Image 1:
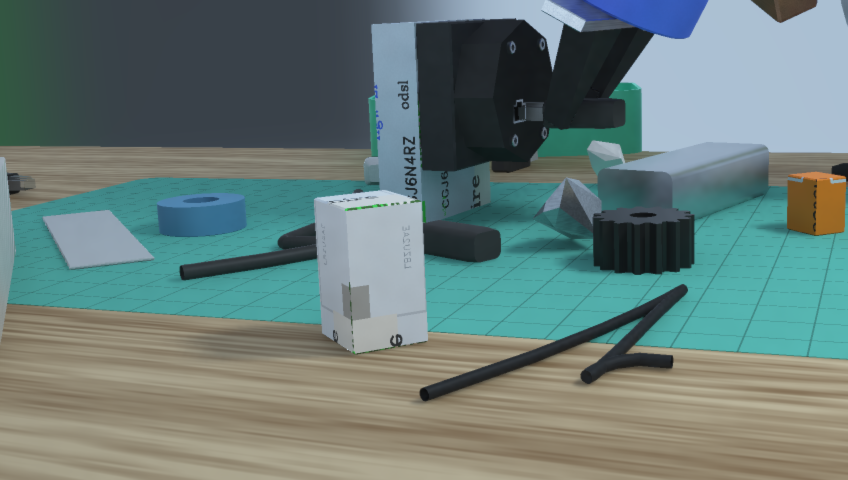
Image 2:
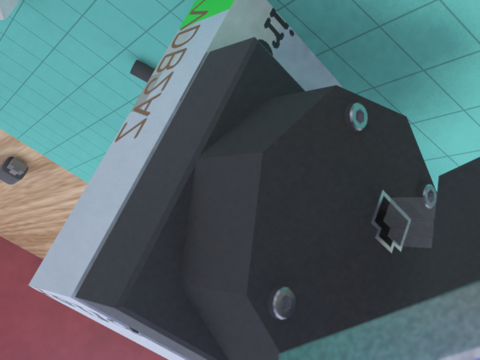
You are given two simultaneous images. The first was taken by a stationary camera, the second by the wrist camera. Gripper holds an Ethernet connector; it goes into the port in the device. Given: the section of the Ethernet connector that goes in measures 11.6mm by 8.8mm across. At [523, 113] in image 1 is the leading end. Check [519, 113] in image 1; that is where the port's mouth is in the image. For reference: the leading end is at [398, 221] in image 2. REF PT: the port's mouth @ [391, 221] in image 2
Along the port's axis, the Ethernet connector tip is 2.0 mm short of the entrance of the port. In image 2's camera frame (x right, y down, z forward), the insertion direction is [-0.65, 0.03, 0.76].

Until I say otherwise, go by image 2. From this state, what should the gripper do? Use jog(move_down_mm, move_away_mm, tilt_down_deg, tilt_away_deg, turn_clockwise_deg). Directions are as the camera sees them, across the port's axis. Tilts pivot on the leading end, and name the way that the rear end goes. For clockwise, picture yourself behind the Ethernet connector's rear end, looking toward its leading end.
jog(0.0, 0.0, 0, 0, 0)
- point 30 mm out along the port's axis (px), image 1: [573, 113]
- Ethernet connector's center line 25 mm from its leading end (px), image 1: [567, 113]
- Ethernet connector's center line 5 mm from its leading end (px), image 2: [416, 221]
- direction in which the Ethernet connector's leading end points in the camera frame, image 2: [-0.65, 0.03, 0.76]
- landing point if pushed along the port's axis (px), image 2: [391, 221]
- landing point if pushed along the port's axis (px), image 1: [519, 113]
